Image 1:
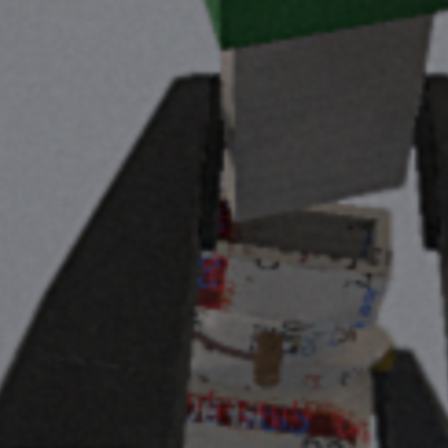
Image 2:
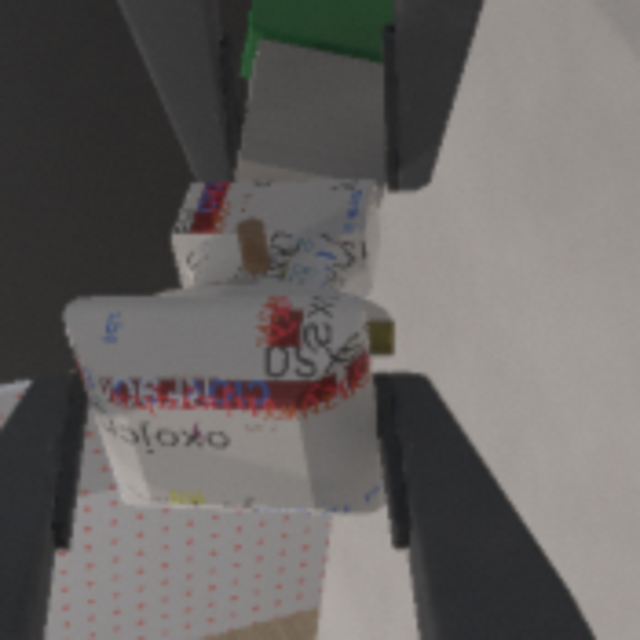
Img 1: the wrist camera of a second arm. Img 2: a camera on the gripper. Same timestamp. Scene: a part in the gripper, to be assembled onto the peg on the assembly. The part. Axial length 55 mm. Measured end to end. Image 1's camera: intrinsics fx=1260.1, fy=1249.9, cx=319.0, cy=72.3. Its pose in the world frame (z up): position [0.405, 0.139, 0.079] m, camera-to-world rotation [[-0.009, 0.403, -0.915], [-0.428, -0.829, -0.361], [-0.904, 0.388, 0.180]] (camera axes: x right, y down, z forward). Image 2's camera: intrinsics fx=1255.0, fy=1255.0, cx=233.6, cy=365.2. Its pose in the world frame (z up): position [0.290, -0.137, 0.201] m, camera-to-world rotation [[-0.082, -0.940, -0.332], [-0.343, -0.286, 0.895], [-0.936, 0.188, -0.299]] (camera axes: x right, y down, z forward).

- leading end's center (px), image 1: (290, 229)
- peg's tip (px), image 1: (314, 184)
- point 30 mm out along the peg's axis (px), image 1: (306, 291)
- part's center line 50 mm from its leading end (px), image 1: (255, 394)
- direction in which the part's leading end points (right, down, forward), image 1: [0.14, -0.68, -0.72]
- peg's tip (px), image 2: (308, 190)
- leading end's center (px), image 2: (286, 212)
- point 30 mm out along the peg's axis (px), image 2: (298, 309)
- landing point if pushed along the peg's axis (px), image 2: (289, 181)
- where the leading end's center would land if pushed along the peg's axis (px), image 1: (292, 196)
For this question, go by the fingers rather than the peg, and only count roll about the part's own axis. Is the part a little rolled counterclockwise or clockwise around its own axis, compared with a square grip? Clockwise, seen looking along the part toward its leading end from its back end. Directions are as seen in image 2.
counterclockwise
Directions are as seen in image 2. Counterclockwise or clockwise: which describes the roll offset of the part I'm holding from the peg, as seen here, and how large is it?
Counterclockwise, 20°.
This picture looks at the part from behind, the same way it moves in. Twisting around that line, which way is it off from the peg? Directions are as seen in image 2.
Counterclockwise.
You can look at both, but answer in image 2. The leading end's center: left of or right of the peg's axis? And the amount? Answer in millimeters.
left, 3.5 mm
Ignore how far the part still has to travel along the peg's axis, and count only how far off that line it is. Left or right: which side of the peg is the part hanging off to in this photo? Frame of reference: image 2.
left
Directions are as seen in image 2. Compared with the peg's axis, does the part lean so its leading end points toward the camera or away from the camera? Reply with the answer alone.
away
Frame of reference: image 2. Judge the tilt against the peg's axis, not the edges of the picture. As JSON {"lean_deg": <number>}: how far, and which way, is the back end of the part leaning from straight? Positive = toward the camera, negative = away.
{"lean_deg": 2}
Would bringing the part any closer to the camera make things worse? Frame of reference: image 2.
Yes
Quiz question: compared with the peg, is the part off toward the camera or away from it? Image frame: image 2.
Toward it
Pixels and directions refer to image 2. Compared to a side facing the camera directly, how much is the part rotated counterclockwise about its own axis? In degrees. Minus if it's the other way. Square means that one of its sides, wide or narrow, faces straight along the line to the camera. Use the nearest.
20
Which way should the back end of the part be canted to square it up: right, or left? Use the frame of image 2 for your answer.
It should be canted right.
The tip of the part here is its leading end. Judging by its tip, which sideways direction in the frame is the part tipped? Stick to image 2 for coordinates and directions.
Right
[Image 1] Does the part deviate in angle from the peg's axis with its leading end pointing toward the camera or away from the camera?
away
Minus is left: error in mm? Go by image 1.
-3.1 mm
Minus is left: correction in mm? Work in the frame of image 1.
3.1 mm
